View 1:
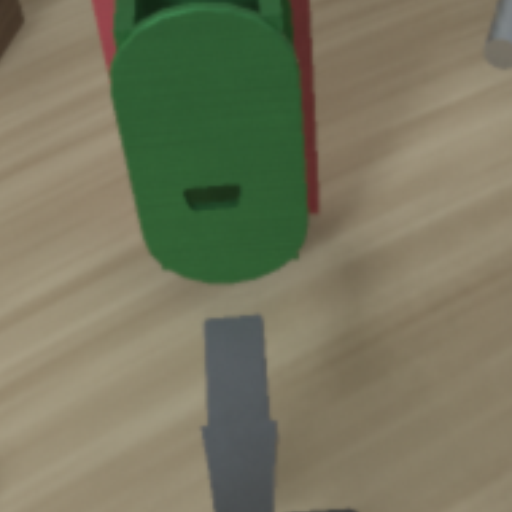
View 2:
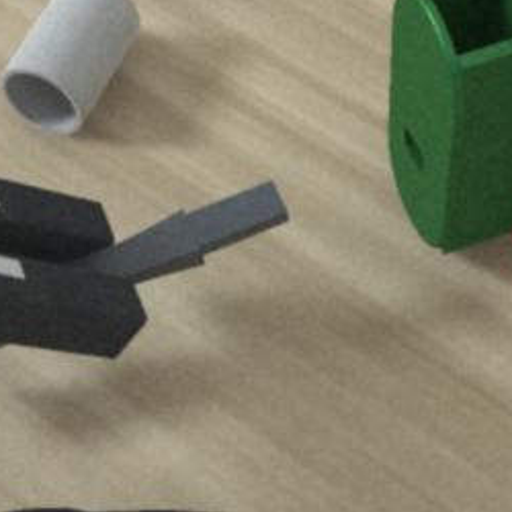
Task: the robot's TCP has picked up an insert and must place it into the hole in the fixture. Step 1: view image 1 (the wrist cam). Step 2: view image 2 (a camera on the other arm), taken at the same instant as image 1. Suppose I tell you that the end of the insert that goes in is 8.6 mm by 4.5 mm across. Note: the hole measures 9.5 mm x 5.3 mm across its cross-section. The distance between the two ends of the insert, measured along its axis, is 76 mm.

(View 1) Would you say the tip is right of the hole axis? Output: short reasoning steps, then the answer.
Tip at (234, 324), hole at (213, 197)
Gap along the axis ≈ 28.5 mm
Pushed straight in, it lands at (228, 192)
Its miss has a component of 15.2 px right
Scale that way ≈ 6.21 px/mm
Offset = 15.2 / 6.21 = 2.4 mm
Answer: yes
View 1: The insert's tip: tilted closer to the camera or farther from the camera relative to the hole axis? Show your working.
Tip at (234, 324)
20 mm back along its center line: (240, 445)
If it were straight, that would be at (239, 437)
The difference has a component of 8.6 px farther from the camera
At about 4.1 px/mm, that's 8.6 / 4.1 = 2.1 mm
Its rear end leans asin(2.1 / 20) = 6° that way, so its tip points closer to the camera
Answer: closer
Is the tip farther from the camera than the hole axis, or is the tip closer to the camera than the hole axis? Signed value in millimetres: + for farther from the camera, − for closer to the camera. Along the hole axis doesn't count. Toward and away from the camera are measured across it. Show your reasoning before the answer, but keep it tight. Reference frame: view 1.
View 1: tip at (234, 324), hole at (213, 197)
View 2: tip at (281, 201), hole at (413, 150)
Let g be the gap along the axis, d the offset away from view 1's camera, and s the offset to the right in view 1
s ≈ 2.4 mm
In view 1 it looks 18.6 mm out along the axis: 0.69 g + 0.73 d - 0.01 s = 18.6
In view 2 it looks 26.5 mm out along the axis: 0.96 g + 0.24 d - 0.16 s = 26.5
Solving: g = 28.3 mm, d = -1.3 mm
Answer: -1.3
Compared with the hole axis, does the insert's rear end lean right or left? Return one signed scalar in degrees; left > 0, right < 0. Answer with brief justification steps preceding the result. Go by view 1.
Tip at (234, 324)
20 mm back along its center line: (240, 445)
If it were straight, that would be at (239, 437)
The difference has a component of 1.2 px right
At about 7.36 px/mm, that's 1.2 / 7.36 = 0.2 mm
Its rear end leans asin(0.2 / 20) = 1° that way, so its tip points left
Answer: -1
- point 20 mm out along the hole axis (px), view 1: (216, 287)
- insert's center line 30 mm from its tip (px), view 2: (134, 260)
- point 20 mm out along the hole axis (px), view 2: (318, 182)
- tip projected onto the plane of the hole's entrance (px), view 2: (419, 156)
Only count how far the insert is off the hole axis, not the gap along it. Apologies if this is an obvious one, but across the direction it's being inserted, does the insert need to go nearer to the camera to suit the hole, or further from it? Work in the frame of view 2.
further
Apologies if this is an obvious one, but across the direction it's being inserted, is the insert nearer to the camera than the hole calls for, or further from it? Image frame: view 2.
nearer
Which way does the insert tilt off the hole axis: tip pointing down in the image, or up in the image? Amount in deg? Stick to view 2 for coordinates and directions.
up, 4°
